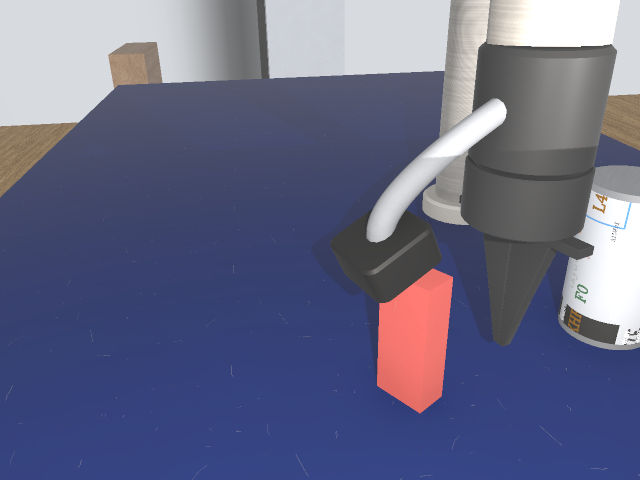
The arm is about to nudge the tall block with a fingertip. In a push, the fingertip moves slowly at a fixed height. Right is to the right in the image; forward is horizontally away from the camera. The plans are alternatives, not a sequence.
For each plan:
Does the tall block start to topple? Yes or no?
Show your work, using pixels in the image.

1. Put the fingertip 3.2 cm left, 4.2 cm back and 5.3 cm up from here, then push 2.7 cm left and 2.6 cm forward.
Center of mass: (412, 335)
Path: (478, 312) to (422, 289)
The push is 8.3 cm up, and the edge of the base is 1.9 cm past the center of mass.
Tipping takes table friction over about 0.2, and most tables have more.
Answer: Yes

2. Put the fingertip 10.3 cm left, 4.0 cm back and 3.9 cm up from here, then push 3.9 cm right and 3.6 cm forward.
Center of mass: (412, 335)
Path: (353, 331) to (410, 297)
The push is 6.9 cm up, and the edge of the base is 1.3 cm past the center of mass.
Tipping takes table friction over about 0.2, and most tables have more.
Answer: Yes
